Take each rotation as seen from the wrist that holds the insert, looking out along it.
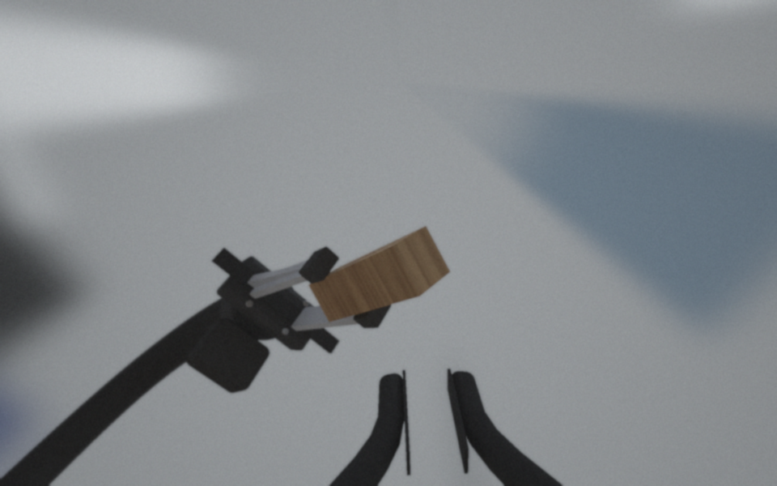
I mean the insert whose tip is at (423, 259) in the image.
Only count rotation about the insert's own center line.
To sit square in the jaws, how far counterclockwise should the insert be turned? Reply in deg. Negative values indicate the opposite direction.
-23
